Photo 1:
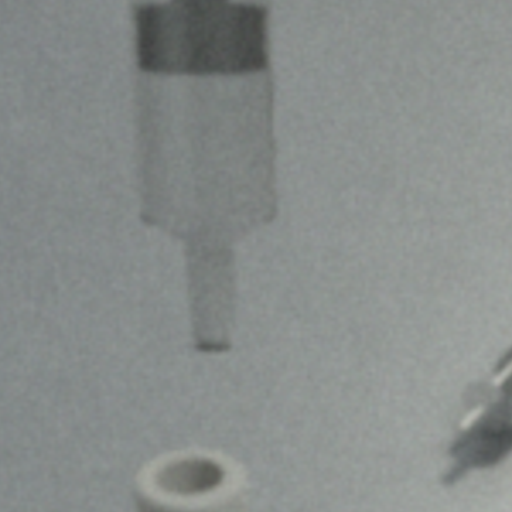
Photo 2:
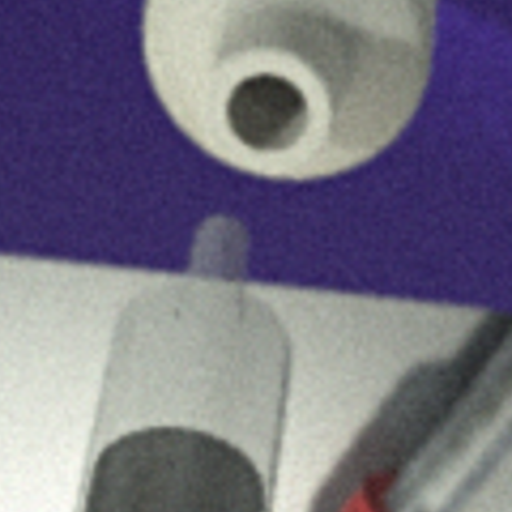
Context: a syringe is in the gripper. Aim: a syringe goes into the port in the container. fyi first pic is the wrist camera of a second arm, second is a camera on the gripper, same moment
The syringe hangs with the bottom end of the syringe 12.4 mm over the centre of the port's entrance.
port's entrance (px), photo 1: [189, 476]
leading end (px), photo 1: [213, 346]
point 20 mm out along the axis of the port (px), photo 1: [174, 313]
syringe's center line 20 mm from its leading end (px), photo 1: [205, 161]
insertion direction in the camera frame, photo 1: [-0.05, 0.83, 0.55]
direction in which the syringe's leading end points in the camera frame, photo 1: [-0.03, 0.95, 0.31]
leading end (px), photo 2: [222, 235]
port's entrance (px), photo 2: [267, 113]
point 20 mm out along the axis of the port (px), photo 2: [242, 199]
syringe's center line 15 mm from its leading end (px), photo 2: [202, 354]
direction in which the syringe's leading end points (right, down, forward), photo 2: [0.02, -0.72, 0.70]
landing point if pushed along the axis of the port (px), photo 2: [239, 180]
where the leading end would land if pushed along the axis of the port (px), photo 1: [221, 444]
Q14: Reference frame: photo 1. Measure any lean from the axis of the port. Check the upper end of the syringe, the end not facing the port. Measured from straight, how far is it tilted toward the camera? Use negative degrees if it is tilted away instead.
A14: -15°
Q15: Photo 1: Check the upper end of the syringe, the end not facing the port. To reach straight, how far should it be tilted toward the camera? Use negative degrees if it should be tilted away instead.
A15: 15°
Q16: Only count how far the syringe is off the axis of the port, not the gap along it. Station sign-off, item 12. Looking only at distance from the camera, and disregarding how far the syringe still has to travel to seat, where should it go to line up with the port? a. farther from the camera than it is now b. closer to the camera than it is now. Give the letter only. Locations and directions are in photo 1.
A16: b
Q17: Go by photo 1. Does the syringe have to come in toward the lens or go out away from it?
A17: in
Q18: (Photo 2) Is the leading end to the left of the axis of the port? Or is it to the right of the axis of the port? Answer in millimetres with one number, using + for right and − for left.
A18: -1
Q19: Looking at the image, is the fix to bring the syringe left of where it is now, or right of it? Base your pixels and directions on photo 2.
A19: The fix is to bring it right.
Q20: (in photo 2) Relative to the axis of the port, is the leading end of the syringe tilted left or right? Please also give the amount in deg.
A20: 4 degrees left
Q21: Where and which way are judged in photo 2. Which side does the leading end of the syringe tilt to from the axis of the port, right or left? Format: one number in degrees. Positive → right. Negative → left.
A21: -4
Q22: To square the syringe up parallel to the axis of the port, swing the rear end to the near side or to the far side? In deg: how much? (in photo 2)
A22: 15 degrees to the near side
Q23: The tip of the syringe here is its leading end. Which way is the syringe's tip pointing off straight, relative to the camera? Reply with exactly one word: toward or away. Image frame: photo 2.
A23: toward
